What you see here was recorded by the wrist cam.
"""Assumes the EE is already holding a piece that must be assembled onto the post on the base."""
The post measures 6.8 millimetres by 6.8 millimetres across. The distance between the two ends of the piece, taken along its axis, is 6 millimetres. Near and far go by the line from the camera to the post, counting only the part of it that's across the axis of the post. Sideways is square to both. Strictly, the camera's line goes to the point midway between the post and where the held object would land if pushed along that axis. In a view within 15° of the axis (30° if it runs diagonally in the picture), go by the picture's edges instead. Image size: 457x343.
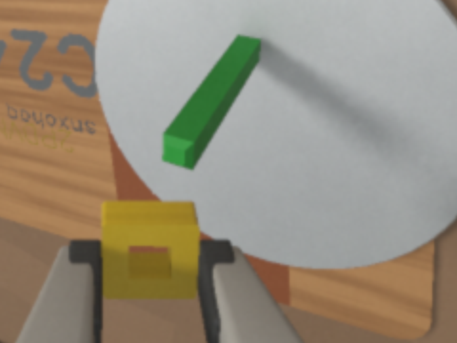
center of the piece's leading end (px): (148, 236)
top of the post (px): (175, 155)
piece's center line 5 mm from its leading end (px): (149, 259)
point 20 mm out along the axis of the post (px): (132, 218)
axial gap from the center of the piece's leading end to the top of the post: 18.1 mm
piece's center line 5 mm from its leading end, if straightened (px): (135, 256)
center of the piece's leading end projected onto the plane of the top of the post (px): (184, 177)
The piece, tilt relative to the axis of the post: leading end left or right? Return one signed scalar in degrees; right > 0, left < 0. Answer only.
-25
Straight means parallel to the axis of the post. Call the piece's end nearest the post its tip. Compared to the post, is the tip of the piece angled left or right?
Left.
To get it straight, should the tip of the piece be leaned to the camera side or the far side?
Lean it 12° to the camera side.
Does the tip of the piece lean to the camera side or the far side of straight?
It leans to the far side, by 12°.
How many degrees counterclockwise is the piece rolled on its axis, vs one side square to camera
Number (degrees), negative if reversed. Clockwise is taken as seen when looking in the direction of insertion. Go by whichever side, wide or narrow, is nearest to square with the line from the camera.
-4
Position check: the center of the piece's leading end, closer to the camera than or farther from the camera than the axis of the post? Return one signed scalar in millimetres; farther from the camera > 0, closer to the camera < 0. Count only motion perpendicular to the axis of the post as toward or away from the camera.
3.3
